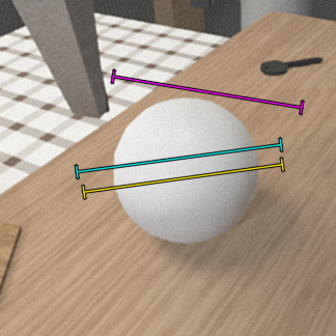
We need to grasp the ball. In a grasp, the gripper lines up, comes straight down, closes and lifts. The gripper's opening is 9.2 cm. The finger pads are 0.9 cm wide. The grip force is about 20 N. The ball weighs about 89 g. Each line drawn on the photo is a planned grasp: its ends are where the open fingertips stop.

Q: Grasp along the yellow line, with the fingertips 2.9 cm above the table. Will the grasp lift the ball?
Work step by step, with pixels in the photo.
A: Open fingertips: (83, 192) and (282, 164)
Way in: clear.
The fingers overlap it by 3.6 cm from their tips.
Width at the pads: 6.4 cm
Once gripped, the pads press on it head-on.
Weight: about 89 g
Center of mass: (186, 170), 0.2 cm horizontally from the middle of where it's gripped
The pads can hold that.
Answer: Yes.
